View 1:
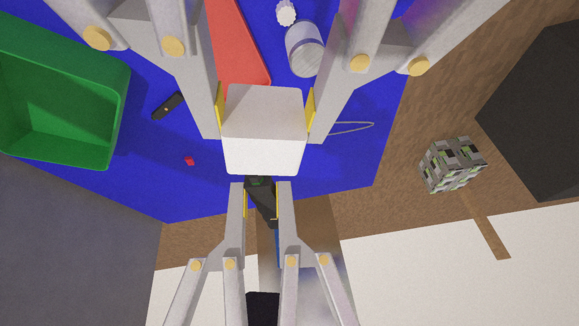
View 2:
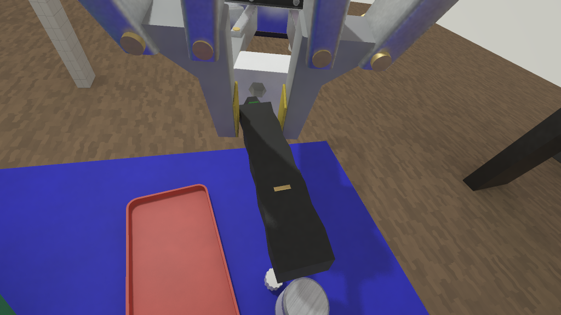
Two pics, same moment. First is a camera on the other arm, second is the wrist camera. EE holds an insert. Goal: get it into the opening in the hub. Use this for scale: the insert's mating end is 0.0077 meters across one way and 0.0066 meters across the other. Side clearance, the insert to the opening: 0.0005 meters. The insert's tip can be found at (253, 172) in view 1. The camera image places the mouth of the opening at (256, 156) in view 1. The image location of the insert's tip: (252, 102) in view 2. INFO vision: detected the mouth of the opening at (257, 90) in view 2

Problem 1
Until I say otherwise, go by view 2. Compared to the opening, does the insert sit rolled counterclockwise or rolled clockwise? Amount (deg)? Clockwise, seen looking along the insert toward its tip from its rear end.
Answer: 3° counterclockwise
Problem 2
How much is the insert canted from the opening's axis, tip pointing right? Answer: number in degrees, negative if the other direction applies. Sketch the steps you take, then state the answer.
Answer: Tip at (252, 102)
50 mm back along its center line: (280, 193)
If it were straight, that would be at (233, 195)
The difference has a component of 46.2 px right
At about 3.47 px/mm, that's 46.2 / 3.47 = 13.3 mm
Its rear end leans asin(13.3 / 50) = 15° that way, so its tip points left
Answer: -15
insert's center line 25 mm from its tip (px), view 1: (265, 195)
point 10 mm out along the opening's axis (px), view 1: (256, 169)
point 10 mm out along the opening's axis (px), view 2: (255, 100)
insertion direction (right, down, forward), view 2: [0.03, -0.70, 0.71]
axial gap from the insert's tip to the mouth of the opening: 12.7 mm
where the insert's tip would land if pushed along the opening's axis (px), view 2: (254, 89)
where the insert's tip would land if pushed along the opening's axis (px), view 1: (253, 156)
